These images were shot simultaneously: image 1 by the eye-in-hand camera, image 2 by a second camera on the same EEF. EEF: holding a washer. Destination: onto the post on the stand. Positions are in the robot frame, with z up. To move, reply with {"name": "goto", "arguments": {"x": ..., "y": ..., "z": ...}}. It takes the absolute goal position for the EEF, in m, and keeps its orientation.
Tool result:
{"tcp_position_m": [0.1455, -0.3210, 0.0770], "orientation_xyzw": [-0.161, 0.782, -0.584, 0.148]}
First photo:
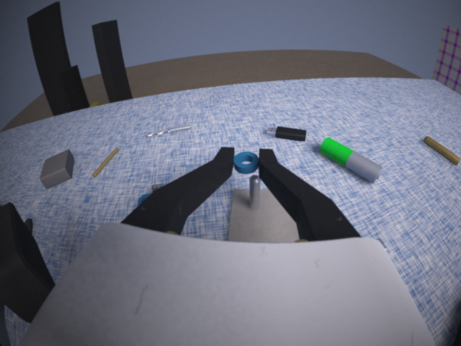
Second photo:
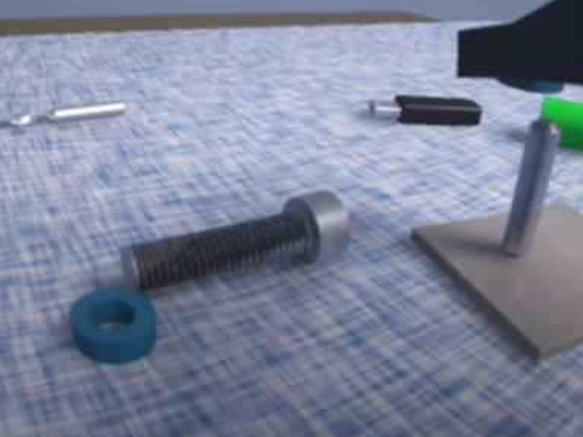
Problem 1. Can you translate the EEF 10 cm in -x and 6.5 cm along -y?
{"name": "goto", "arguments": {"x": 0.0455, "y": -0.3860, "z": 0.0770}}
